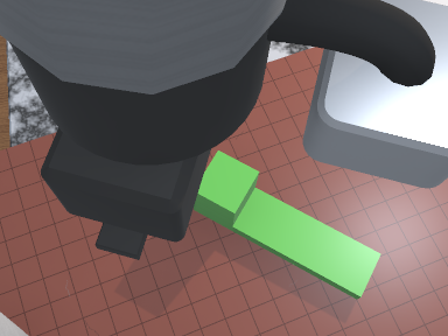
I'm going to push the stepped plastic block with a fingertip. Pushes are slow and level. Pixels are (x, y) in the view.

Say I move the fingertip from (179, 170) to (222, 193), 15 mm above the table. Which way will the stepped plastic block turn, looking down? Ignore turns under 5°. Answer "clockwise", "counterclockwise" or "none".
none
